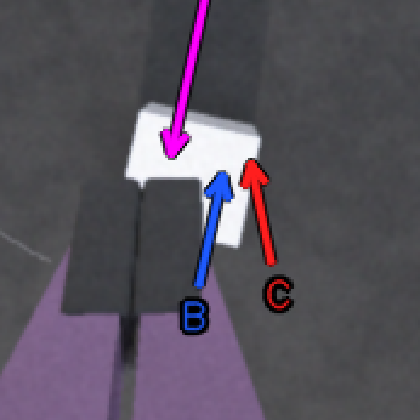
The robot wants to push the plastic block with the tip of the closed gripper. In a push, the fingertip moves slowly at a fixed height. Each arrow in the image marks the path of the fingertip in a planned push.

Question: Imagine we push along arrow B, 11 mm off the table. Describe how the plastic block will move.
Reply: It slides, and turns counterclockwise by about 25° (seen from above).
